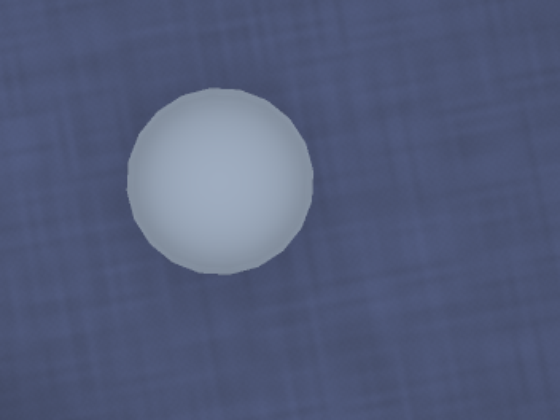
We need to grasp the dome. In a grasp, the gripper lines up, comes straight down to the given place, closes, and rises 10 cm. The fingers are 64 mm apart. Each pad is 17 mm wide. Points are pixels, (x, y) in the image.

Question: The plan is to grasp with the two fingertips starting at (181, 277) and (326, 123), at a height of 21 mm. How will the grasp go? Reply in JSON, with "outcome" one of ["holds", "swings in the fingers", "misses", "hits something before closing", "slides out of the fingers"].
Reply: {"outcome": "slides out of the fingers"}
